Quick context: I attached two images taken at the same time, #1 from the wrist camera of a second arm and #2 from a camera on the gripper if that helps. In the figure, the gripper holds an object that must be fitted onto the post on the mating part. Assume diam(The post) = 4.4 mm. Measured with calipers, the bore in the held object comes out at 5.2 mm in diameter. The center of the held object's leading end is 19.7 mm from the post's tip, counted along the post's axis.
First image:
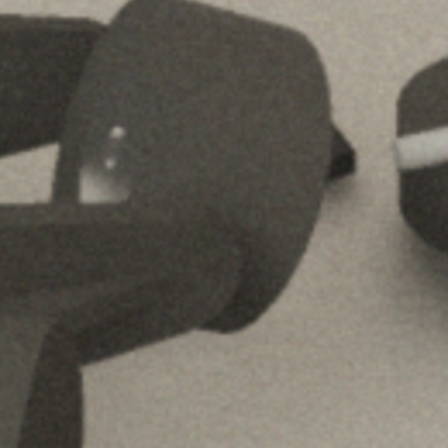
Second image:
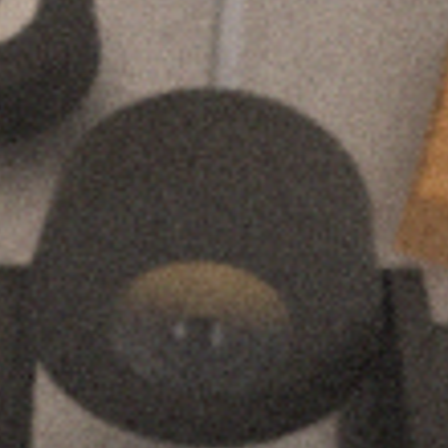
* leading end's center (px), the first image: (255, 179)
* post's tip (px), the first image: (396, 154)
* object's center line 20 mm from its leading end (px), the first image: (114, 147)
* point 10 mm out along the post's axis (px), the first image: (325, 169)
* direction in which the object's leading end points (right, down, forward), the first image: [0.82, 0.24, 0.51]
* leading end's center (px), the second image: (212, 224)
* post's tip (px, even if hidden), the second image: (221, 98)
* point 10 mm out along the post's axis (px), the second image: (214, 161)
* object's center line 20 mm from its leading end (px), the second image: (201, 331)
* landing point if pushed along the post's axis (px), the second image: (225, 94)
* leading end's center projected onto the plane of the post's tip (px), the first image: (397, 150)

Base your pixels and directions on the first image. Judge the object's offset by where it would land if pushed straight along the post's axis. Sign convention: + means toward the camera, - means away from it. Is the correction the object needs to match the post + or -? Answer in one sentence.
The correction is -.

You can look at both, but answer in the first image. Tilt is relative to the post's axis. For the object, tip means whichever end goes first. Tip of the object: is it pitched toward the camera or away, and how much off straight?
Away, 18°

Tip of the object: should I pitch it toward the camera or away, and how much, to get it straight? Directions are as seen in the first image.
Toward, 18°

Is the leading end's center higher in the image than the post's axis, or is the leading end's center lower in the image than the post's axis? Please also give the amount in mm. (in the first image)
higher, 0.6 mm
